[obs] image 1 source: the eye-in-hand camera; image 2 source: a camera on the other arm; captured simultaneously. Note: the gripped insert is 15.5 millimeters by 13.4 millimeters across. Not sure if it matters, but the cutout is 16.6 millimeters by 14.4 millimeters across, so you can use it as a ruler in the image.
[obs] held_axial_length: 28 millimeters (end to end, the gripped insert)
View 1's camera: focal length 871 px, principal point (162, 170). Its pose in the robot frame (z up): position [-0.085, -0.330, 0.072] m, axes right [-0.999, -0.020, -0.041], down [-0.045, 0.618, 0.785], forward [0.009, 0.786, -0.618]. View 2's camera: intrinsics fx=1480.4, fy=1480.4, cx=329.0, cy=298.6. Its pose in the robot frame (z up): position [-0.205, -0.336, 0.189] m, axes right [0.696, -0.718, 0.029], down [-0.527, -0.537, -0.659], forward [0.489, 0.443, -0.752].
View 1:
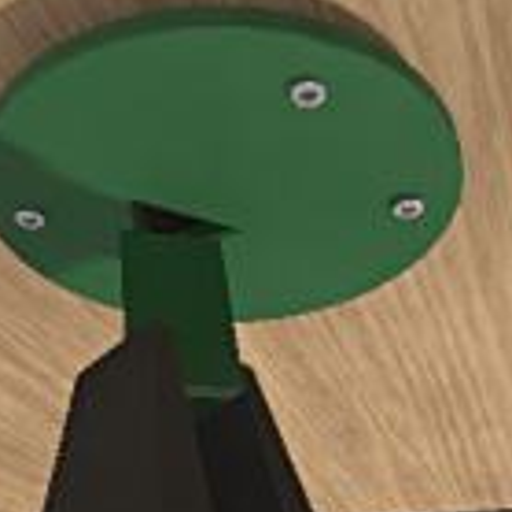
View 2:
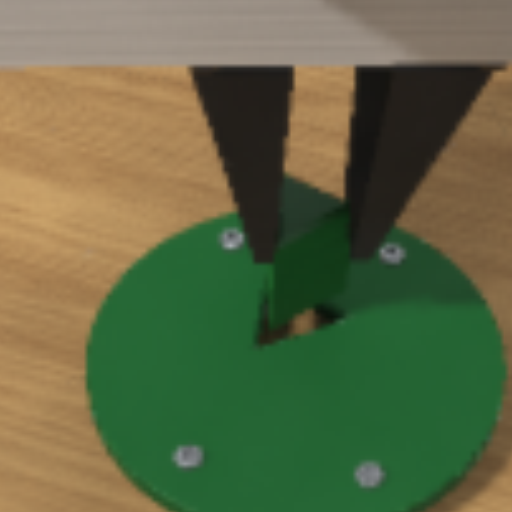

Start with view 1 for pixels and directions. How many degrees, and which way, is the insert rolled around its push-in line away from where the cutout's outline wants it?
10.1° counterclockwise.

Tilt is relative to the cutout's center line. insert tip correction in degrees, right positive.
6.2

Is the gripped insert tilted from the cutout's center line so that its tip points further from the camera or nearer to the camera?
Further

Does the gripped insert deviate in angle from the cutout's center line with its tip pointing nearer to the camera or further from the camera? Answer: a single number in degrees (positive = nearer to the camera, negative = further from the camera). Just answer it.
-9.5

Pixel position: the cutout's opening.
(172, 233)

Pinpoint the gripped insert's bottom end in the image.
(163, 250)

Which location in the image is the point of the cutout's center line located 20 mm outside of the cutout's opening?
(167, 353)

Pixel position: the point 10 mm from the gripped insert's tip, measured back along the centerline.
(168, 302)

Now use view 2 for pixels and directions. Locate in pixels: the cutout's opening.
(291, 310)

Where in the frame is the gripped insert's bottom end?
(293, 294)

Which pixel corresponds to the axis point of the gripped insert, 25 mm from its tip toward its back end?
(301, 213)

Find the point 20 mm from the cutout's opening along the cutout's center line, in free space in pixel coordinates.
(292, 229)

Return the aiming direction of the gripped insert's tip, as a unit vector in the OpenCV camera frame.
[-0.07, 0.50, 0.86]

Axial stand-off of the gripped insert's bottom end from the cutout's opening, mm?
2.4 mm

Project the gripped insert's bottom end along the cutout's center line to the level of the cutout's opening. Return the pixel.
(292, 303)

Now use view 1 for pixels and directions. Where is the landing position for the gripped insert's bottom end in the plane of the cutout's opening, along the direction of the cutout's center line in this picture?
(164, 236)
